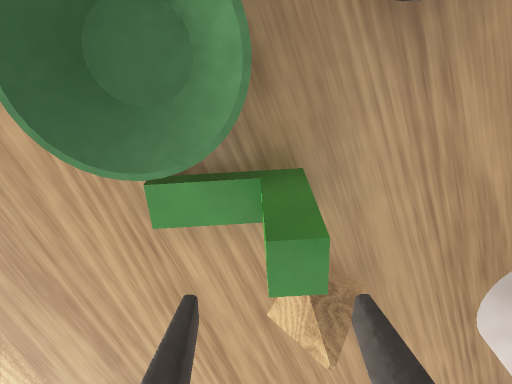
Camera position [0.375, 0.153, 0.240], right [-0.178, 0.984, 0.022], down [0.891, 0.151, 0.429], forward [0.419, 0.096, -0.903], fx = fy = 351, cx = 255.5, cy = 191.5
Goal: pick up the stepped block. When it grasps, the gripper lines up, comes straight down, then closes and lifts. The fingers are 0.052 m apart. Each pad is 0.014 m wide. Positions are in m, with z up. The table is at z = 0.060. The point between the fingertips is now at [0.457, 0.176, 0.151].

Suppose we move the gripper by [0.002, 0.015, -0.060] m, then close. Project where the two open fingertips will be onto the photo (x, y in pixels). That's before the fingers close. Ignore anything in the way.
[244, 225] and [348, 225]

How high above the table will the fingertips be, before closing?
0.031 m

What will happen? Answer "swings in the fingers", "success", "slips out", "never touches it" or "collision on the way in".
success
